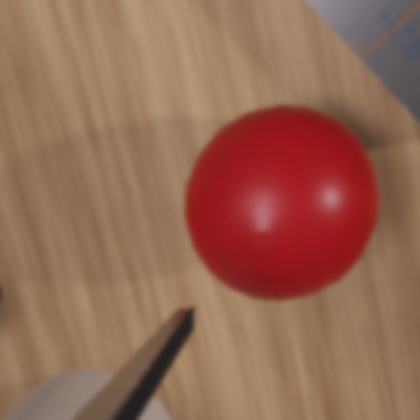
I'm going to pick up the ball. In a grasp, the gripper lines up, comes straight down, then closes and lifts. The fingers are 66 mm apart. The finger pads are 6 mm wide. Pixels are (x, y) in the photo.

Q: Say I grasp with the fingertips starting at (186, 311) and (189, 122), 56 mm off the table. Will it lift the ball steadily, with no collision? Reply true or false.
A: false
